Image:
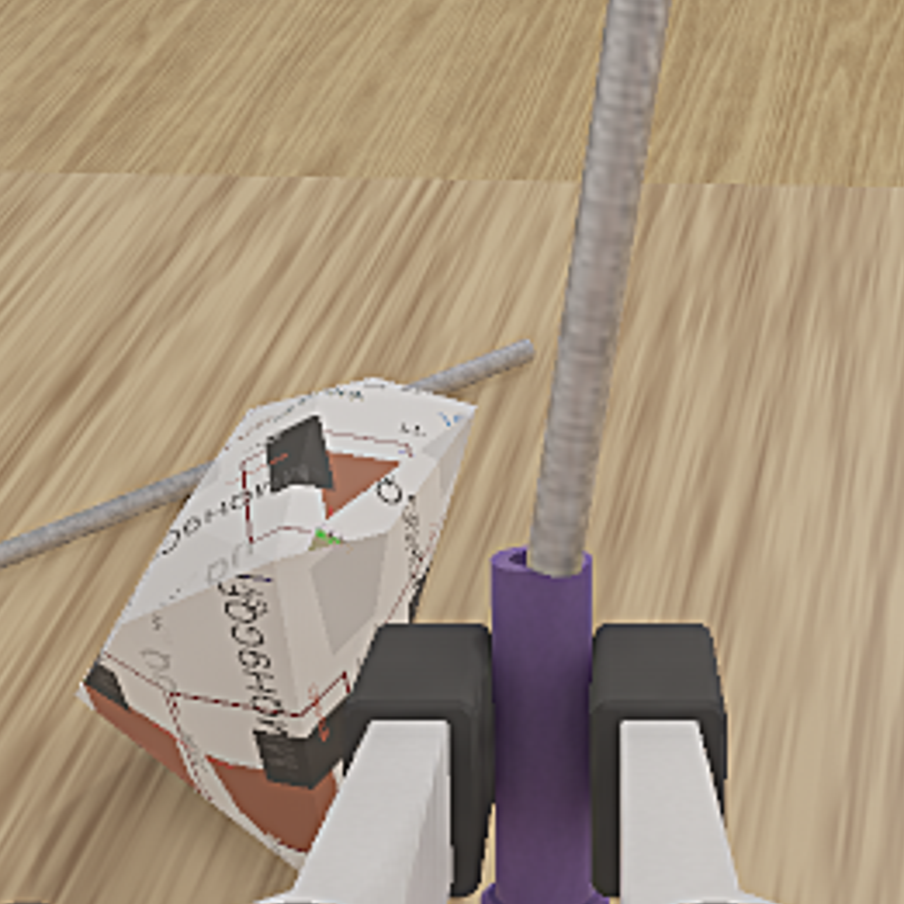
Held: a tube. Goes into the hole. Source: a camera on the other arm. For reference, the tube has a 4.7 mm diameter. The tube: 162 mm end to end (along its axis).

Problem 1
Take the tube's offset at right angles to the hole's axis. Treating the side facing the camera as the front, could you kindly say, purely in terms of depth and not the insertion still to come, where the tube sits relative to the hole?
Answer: In front of it

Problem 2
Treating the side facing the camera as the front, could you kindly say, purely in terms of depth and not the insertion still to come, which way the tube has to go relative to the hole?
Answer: Toward the back

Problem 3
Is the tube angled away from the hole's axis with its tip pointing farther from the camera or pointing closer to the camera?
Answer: Farther

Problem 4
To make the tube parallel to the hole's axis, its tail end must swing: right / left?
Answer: Left

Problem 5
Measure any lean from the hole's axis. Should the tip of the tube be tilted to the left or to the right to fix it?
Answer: The tip should be tilted to the right.

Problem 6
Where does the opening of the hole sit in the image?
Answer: [541, 558]

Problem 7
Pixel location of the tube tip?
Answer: [553, 564]

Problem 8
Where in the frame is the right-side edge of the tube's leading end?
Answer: [581, 568]

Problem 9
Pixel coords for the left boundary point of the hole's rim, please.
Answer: [509, 558]

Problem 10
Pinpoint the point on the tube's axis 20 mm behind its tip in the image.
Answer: [589, 333]

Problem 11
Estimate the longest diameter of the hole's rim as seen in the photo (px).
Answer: 64

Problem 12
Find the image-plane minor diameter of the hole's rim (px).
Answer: 17

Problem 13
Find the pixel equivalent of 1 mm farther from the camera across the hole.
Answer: 3.2

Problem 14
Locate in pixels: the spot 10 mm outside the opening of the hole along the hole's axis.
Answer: [540, 443]

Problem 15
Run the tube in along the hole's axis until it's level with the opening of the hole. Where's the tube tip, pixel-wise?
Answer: [553, 571]

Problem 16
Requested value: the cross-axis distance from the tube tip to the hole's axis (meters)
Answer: 0.004
